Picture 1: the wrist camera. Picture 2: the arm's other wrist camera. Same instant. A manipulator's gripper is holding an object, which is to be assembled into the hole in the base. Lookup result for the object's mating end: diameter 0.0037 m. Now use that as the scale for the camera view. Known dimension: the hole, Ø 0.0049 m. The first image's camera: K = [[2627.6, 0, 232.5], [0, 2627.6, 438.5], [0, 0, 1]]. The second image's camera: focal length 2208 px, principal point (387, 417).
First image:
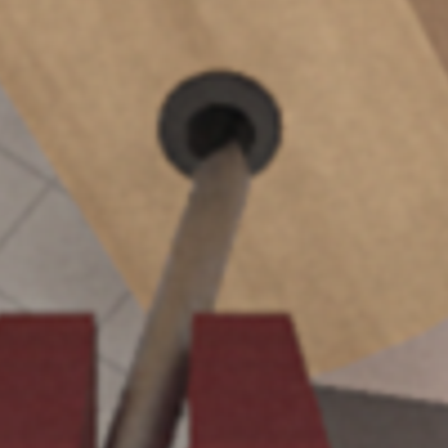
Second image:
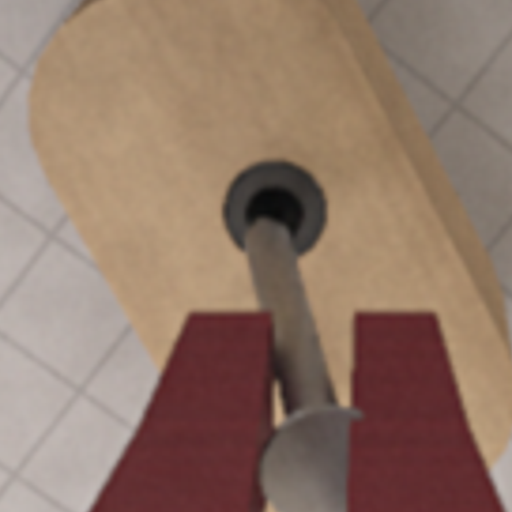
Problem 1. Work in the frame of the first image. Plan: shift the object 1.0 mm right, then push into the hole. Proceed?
Not yet. That move goes the wrong way. Tilt the object's tail end 8° right and 4° away from the camera, pivoting on its tip. Move the object 1.0 mm left. Then guide it straight in.
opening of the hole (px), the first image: (219, 134)
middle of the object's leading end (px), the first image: (234, 145)
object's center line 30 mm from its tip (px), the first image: (164, 363)
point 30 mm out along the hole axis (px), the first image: (218, 380)
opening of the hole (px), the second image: (274, 214)
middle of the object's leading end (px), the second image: (261, 220)
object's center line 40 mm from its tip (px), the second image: (313, 416)
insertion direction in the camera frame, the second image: [0.00, -0.34, 0.94]
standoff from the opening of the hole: 1.7 mm
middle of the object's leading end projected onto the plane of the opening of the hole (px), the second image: (262, 215)
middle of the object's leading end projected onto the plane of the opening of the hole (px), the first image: (234, 133)
